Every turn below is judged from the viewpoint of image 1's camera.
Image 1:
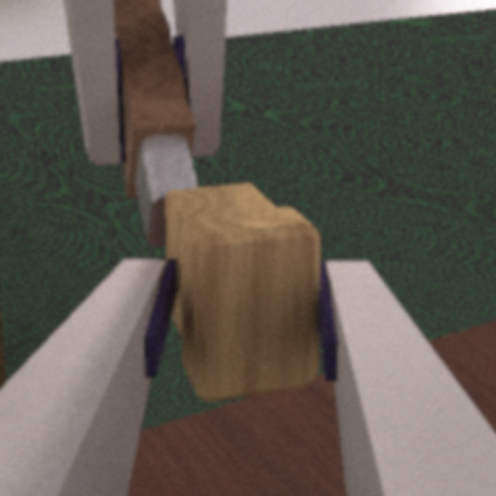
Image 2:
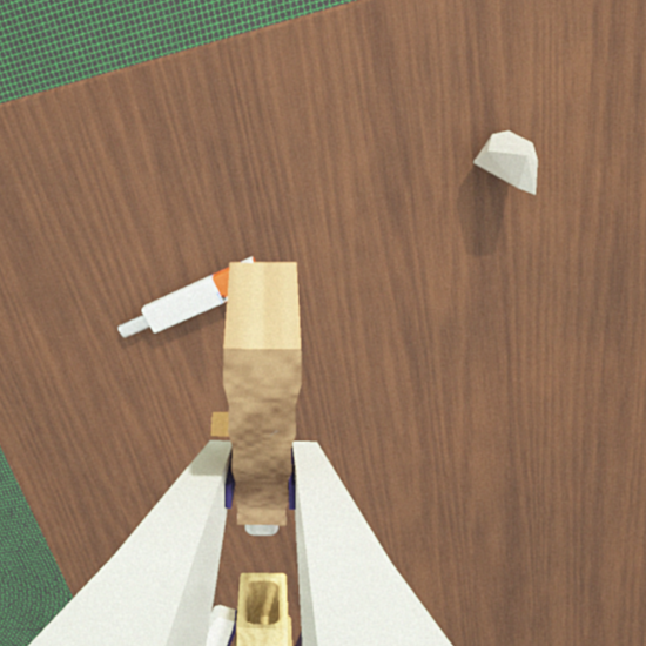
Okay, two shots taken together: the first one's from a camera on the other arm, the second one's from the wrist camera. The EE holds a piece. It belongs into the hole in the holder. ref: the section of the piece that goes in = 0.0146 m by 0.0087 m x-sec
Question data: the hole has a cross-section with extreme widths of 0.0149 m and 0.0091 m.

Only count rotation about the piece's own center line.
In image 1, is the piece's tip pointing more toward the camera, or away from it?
Toward
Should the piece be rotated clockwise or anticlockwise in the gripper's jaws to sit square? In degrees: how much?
Anticlockwise, 1°
